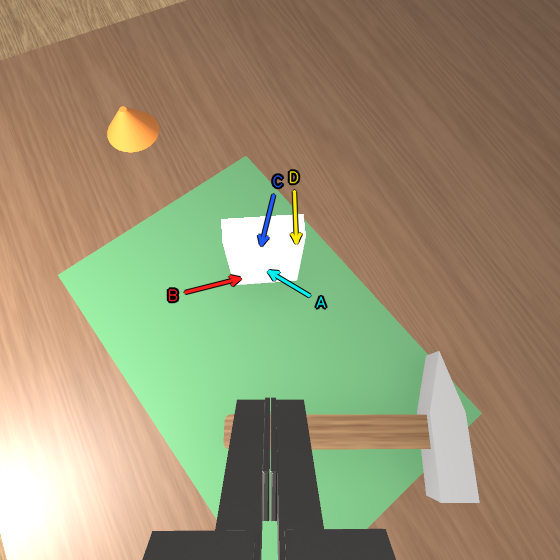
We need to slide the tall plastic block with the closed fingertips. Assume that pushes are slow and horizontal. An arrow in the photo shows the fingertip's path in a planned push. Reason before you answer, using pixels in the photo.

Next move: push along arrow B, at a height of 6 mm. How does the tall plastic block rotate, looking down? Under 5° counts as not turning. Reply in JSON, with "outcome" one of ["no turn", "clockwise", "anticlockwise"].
Center of mass: [264, 254]
Path: [185, 292] to [239, 278]
The line of the push goes through the center of mass.
That leaves almost no lever to turn it.
Answer: {"outcome": "no turn"}
